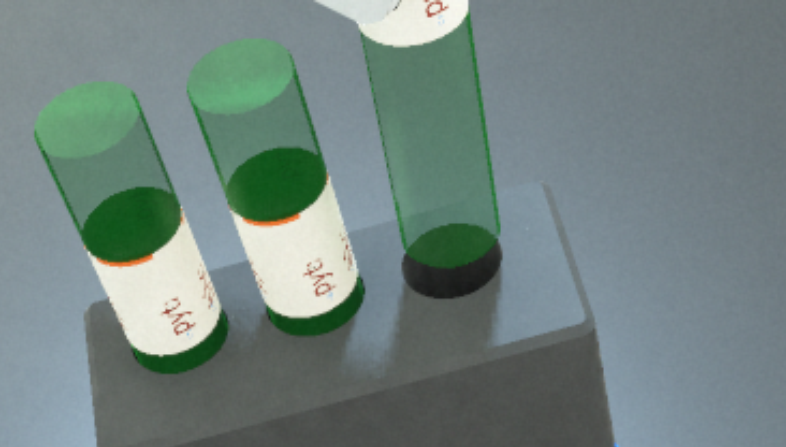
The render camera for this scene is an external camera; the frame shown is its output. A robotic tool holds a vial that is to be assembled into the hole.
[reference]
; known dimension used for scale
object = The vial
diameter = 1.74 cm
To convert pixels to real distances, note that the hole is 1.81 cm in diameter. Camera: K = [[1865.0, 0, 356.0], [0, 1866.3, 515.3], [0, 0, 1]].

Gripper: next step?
Swing the vial's tail end 3° left and 3° to the near side, pivoting on its tip. Shift the vial 1.0 mm left. Then guide it straight in.
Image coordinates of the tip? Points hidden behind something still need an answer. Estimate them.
[451, 236]
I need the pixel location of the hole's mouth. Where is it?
[451, 260]
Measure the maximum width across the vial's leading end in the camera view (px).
89 px
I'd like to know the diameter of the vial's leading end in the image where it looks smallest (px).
60 px
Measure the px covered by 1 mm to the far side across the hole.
4.1
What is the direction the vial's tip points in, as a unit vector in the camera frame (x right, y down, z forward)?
[0.17, 0.63, 0.76]
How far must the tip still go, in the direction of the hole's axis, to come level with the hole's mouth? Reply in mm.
6.1 mm
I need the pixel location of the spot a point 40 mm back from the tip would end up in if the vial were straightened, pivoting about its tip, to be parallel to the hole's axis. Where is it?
[408, 60]
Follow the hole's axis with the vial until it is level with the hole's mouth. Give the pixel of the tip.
[457, 261]
